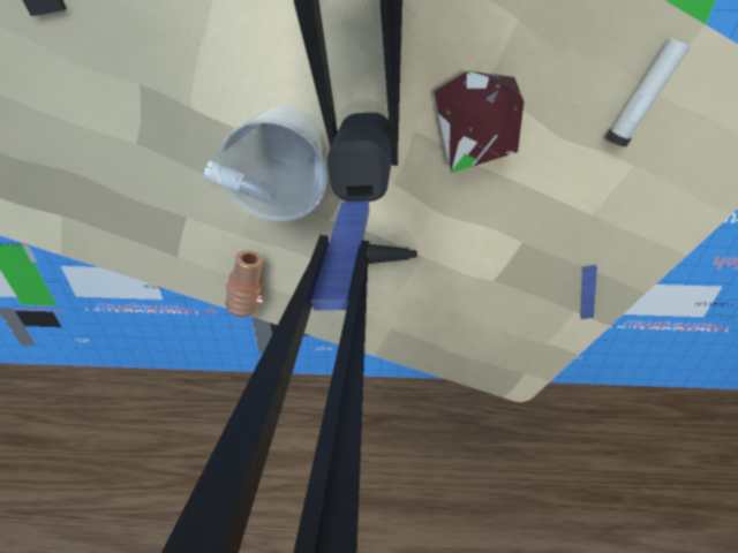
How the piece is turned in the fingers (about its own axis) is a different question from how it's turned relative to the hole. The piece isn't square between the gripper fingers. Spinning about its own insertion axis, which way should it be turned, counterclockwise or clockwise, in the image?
clockwise
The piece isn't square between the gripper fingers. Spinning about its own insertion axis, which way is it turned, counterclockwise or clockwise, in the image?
counterclockwise
